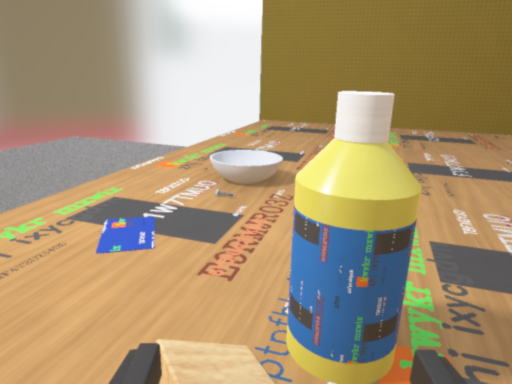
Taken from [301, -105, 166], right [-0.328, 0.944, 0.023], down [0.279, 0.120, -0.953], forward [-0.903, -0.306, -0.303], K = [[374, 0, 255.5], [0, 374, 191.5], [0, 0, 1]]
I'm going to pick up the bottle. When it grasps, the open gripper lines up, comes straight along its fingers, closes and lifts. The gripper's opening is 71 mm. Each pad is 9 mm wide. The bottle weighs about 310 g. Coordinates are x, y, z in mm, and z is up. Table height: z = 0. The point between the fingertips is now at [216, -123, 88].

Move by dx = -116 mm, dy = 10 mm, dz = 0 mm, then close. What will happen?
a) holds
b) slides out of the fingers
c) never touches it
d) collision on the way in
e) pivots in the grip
a
